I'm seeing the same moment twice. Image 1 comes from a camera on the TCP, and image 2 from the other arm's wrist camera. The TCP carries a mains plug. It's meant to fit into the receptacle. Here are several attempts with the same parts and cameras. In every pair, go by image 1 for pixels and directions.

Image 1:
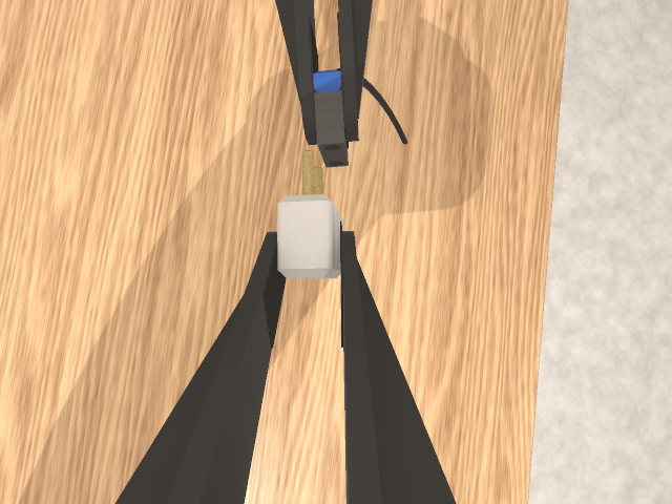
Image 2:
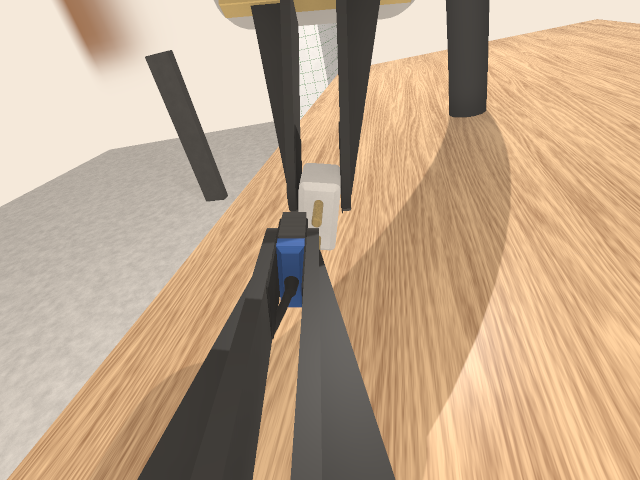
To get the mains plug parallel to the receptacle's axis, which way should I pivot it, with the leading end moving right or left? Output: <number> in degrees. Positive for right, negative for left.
-3
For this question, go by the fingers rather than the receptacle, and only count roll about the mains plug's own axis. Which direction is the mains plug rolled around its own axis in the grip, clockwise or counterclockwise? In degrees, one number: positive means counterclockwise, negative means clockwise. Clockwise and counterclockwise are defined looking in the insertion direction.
7
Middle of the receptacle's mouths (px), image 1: (334, 156)

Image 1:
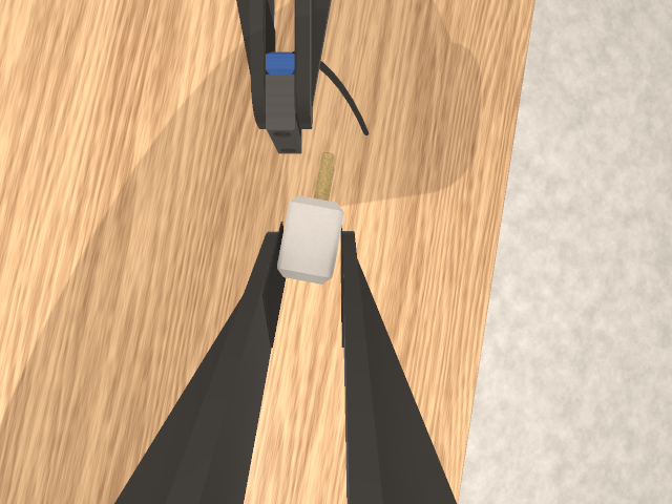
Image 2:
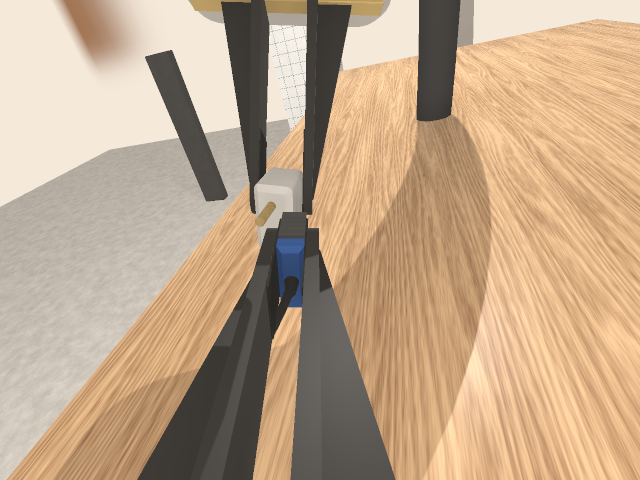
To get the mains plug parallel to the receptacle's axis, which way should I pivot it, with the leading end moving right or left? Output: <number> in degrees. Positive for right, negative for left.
-11
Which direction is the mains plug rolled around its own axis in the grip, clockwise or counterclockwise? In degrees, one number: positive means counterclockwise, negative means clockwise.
0
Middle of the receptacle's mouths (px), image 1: (285, 143)

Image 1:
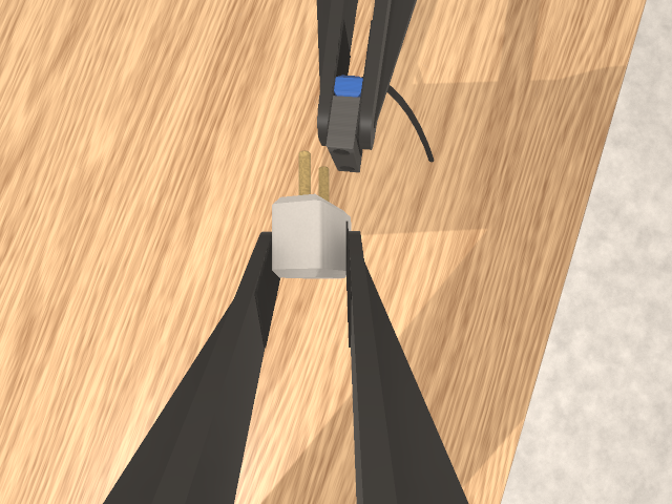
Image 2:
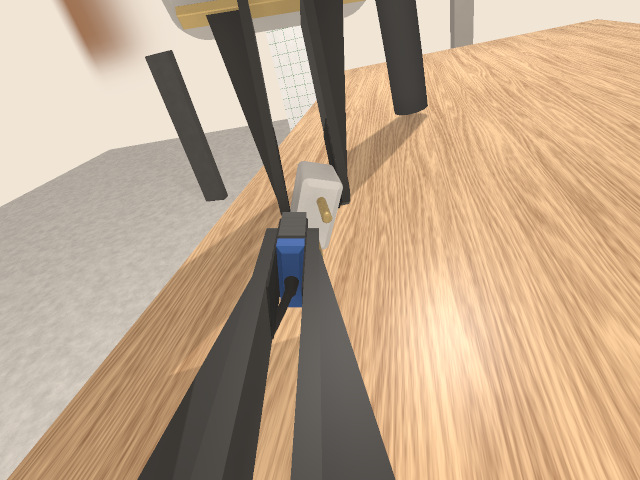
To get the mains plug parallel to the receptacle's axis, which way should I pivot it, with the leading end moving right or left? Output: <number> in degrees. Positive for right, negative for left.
8
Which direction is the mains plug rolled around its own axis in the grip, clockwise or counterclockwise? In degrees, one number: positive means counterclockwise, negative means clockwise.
19
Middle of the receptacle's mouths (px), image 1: (344, 161)

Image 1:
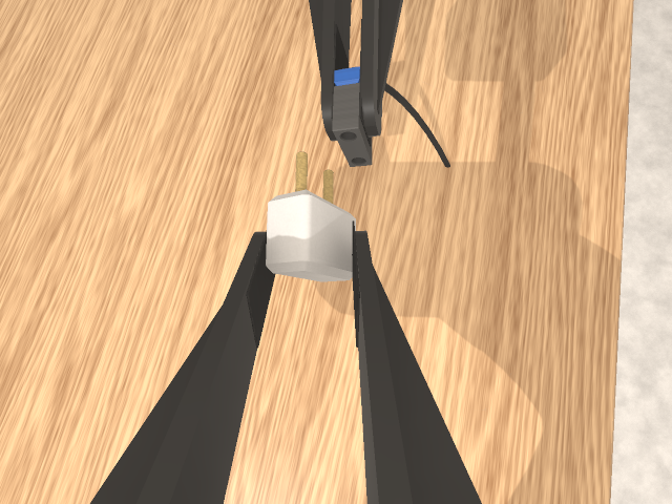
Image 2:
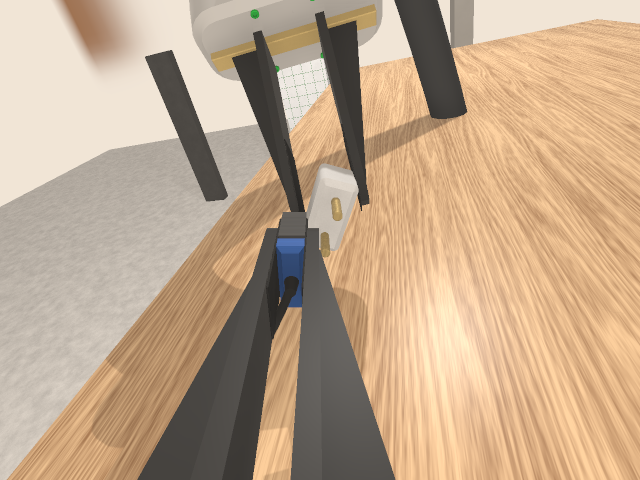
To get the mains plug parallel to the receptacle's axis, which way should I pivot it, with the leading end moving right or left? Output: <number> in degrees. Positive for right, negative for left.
2
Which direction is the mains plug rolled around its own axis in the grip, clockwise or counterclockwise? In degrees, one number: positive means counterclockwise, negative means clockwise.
30
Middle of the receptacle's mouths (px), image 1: (353, 149)

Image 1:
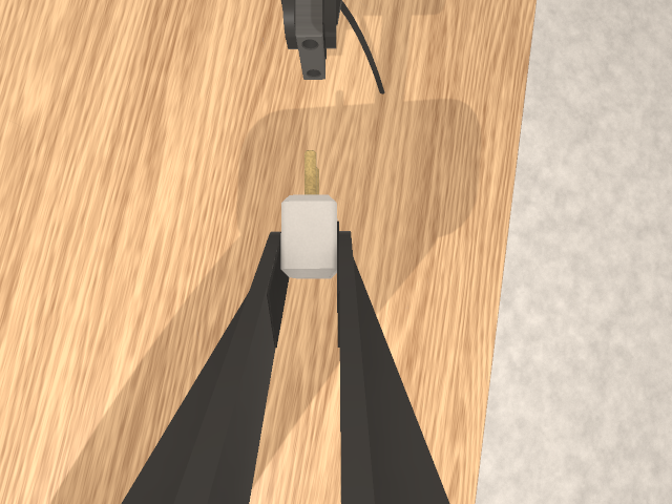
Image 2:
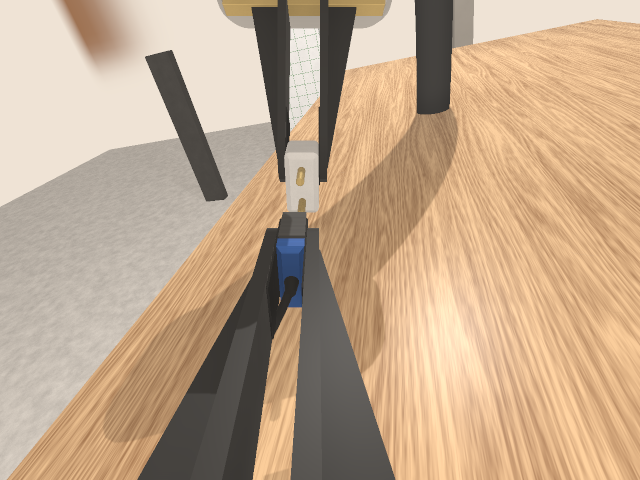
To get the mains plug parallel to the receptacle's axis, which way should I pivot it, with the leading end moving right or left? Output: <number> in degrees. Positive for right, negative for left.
0
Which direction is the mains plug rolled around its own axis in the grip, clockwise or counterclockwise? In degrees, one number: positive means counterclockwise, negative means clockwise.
0
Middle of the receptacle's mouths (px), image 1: (312, 60)

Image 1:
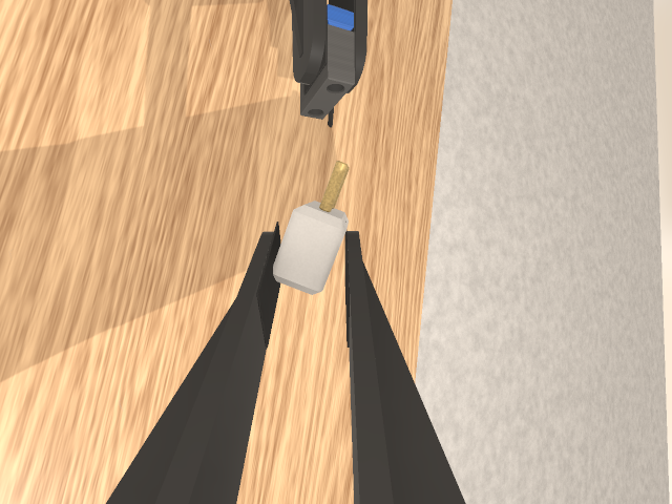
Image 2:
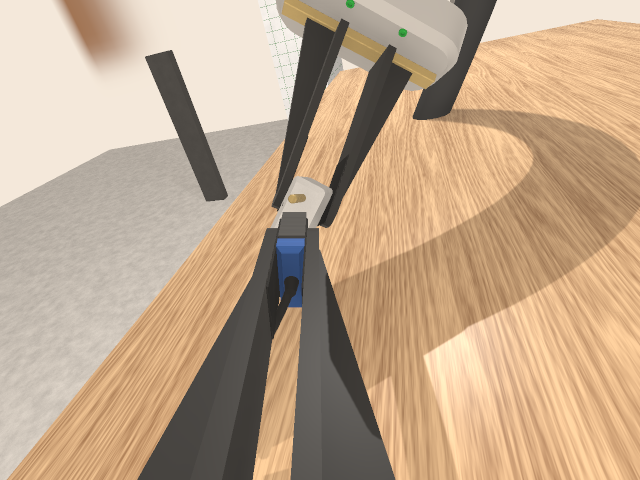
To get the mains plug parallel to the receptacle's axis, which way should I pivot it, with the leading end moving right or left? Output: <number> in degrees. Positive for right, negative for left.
-21
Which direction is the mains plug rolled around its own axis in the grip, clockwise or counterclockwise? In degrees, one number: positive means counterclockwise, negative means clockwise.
3
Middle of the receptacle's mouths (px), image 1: (325, 101)
